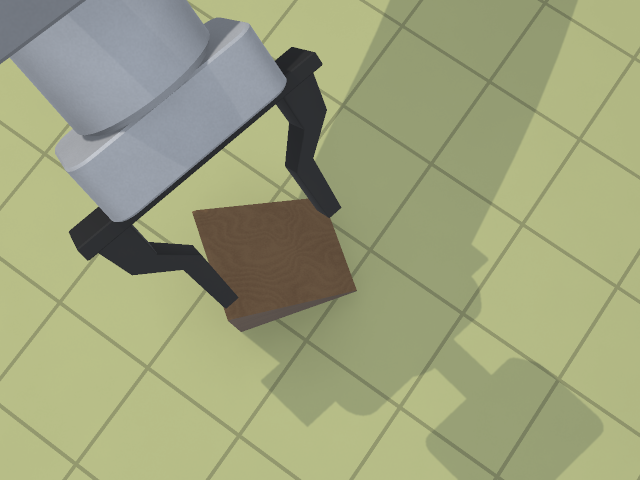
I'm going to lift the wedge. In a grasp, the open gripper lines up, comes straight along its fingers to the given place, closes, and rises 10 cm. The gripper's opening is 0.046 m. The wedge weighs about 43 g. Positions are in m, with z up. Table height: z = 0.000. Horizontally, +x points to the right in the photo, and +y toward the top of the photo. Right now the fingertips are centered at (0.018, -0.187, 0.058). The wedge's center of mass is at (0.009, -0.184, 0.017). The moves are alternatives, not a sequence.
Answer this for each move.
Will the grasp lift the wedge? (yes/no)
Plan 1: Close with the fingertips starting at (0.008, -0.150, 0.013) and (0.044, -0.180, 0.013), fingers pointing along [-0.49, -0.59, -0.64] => no
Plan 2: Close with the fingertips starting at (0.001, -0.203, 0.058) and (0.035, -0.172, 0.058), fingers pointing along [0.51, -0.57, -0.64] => no
